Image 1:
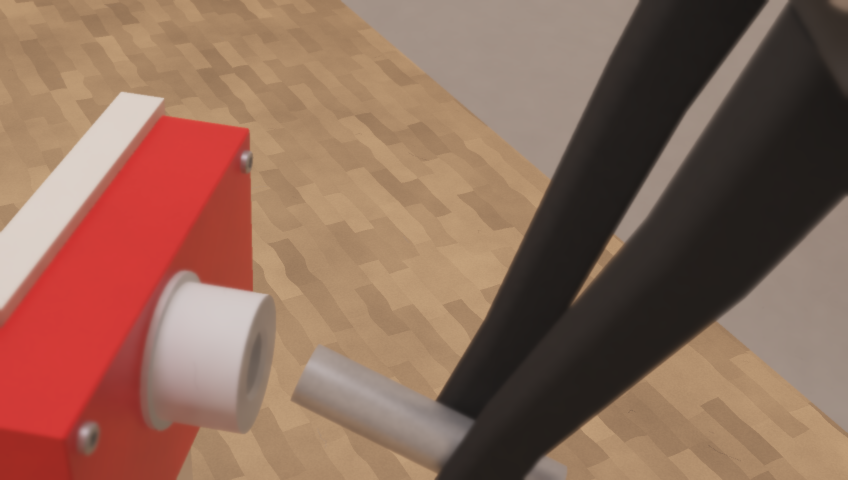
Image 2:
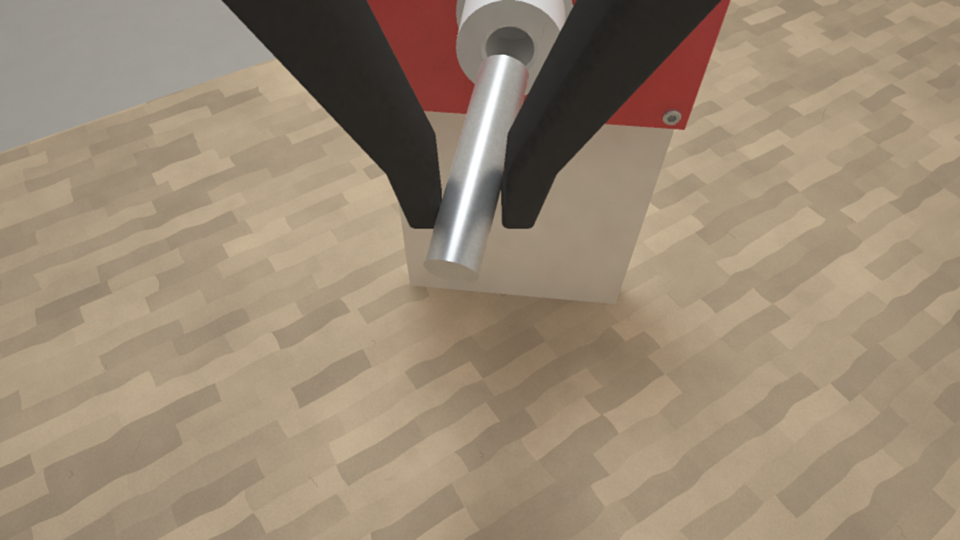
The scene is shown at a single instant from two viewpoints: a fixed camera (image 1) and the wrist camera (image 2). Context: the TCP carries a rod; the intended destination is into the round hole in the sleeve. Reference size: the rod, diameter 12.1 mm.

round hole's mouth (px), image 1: (257, 364)
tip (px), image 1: (305, 372)
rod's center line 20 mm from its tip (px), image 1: (398, 418)
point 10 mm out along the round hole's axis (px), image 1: (307, 372)
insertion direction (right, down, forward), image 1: [-0.98, -0.16, 0.08]
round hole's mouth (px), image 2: (509, 51)
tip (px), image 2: (504, 72)
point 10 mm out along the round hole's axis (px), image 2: (506, 75)
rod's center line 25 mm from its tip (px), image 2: (480, 160)
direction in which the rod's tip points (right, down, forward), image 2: [0.23, -0.91, 0.33]
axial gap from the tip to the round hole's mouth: 9.6 mm
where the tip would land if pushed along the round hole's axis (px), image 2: (507, 49)
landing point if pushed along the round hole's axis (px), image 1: (256, 364)
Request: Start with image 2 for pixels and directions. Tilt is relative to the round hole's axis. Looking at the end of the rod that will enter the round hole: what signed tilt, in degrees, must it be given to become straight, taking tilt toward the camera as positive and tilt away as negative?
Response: -16°
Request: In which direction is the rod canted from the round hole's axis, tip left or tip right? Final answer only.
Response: right
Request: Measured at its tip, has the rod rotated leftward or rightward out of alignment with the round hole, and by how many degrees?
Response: Rightward, 6°
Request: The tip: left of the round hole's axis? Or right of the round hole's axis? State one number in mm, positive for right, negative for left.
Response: -0.6
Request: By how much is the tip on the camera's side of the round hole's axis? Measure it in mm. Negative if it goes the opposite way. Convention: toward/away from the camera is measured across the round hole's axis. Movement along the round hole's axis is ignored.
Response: 0.5
